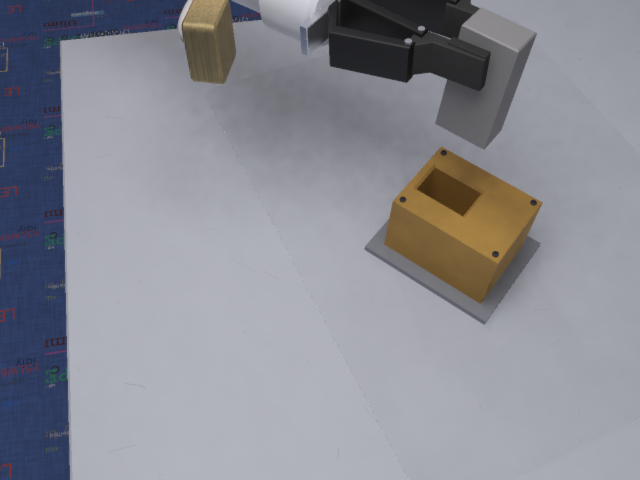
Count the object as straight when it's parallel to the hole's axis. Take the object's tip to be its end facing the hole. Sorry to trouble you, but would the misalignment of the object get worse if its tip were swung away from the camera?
No
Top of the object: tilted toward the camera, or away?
Away
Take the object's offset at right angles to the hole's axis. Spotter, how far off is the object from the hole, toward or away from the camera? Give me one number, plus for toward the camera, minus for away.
+2.1 mm
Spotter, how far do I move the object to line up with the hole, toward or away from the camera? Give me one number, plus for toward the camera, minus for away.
-2.1 mm
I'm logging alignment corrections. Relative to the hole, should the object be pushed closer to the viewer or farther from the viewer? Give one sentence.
It should be pushed farther from the viewer.
